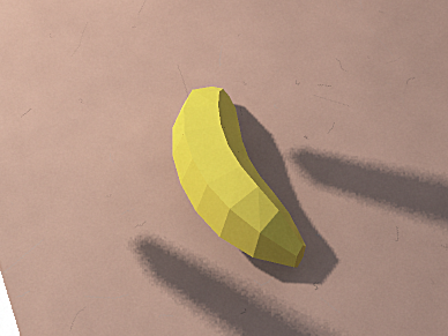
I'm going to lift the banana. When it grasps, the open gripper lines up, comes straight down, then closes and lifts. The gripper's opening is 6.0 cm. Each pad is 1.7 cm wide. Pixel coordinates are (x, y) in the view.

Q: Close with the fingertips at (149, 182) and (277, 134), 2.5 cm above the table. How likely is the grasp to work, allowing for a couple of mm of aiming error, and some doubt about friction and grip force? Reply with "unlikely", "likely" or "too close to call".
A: too close to call
